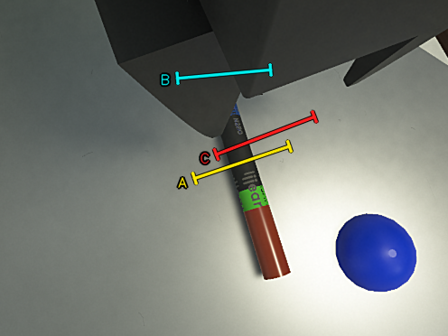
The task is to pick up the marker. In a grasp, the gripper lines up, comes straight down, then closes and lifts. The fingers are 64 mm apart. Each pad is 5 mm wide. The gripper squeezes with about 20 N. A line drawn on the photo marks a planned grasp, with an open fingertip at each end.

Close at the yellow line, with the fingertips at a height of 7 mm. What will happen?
It's held firmly, and lifts cleanly.
